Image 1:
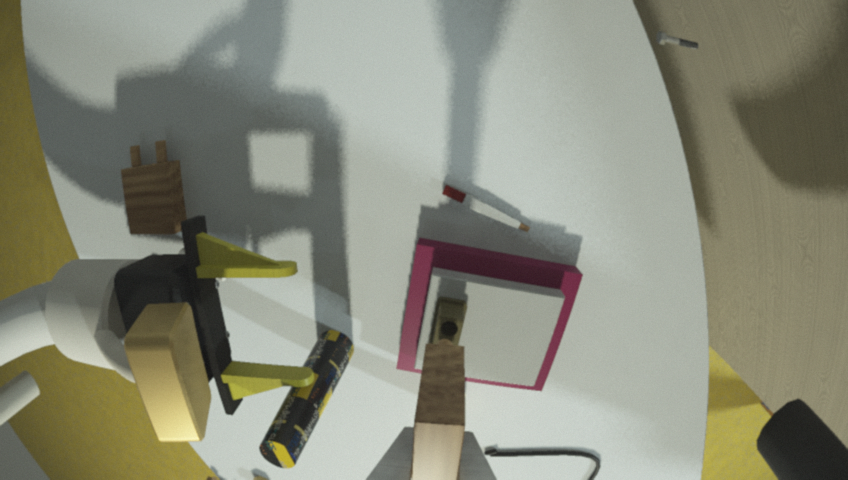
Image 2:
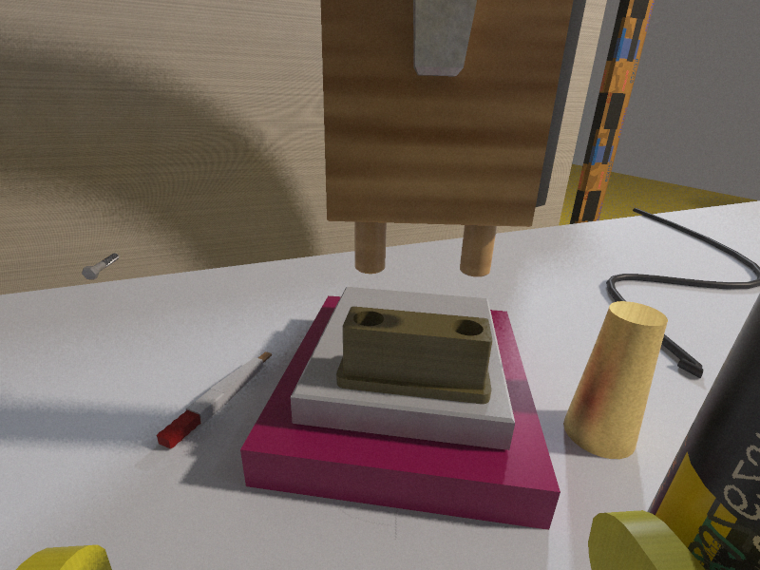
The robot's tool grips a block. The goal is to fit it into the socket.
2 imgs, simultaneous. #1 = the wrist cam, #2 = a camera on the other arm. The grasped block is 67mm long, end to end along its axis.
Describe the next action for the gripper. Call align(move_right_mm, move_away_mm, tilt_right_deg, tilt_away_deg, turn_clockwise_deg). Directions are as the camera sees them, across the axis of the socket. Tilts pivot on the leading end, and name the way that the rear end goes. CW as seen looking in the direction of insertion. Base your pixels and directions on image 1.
align(0.0, -0.3, 0, 0, 7)
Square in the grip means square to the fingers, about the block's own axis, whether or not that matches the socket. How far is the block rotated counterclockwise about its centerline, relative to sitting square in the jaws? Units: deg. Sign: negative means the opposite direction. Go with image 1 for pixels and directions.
0
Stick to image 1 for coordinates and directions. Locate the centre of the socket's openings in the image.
(444, 351)
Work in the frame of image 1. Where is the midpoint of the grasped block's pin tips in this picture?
(442, 370)
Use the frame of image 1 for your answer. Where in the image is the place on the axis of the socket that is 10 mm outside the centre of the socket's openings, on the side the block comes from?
(443, 362)
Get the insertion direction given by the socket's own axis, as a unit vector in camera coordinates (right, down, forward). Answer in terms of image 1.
[0.08, -0.28, 0.96]
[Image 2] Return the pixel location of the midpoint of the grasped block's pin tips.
(422, 270)
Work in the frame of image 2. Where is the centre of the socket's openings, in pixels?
(417, 322)
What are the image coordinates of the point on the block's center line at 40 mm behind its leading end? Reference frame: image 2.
(433, 116)
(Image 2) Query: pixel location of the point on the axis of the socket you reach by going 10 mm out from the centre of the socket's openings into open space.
(419, 292)
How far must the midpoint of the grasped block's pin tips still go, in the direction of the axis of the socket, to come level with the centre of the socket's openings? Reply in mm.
17 mm
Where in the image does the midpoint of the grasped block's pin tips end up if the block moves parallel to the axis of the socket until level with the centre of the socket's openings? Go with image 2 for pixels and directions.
(418, 322)
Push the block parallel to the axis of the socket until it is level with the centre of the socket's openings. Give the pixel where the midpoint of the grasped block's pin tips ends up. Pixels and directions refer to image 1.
(443, 352)
